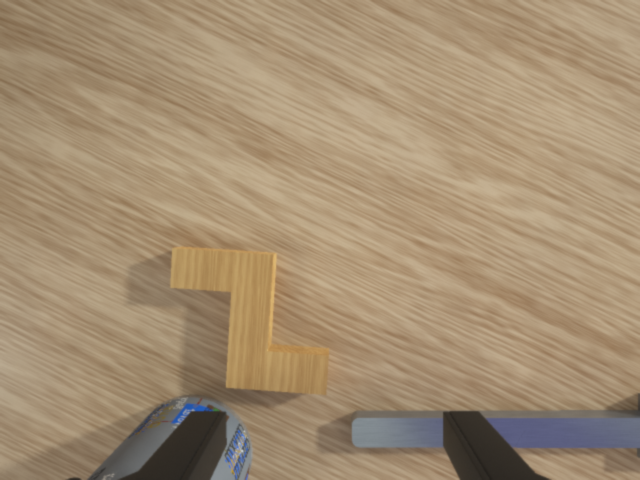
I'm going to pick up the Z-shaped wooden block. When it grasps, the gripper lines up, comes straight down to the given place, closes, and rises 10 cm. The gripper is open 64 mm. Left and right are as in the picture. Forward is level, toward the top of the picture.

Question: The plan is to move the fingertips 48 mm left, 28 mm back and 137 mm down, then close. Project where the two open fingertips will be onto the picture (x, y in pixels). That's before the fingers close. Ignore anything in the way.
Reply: (201, 367) and (306, 367)

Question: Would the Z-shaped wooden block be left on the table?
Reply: Yes

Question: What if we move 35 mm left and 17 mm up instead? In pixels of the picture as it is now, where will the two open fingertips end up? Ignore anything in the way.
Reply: (77, 456) and (321, 457)

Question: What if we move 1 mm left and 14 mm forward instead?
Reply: (223, 382) and (440, 382)
